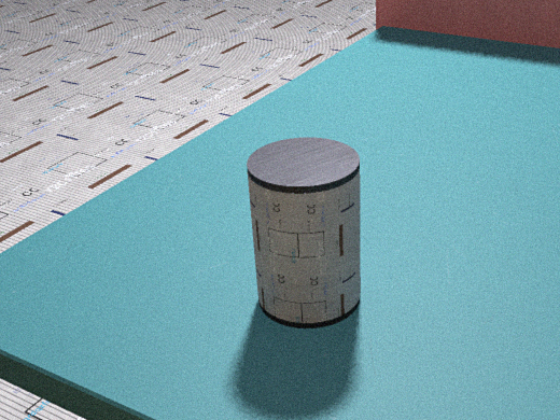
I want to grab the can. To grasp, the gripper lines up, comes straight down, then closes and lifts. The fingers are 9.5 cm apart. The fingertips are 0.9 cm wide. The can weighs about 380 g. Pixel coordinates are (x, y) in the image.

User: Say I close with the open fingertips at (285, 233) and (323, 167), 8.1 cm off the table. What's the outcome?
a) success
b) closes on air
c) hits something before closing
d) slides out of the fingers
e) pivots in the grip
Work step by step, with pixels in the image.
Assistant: Way in: clear.
The fingers overlap it by 2.9 cm from their tips.
Width at the pads: 7.3 cm
Once gripped, the pads press on it head-on.
Weight: about 380 g
Center of mass: (306, 232), 0.1 cm horizontally from the middle of where it's gripped
The pads can hold that.
Answer: a
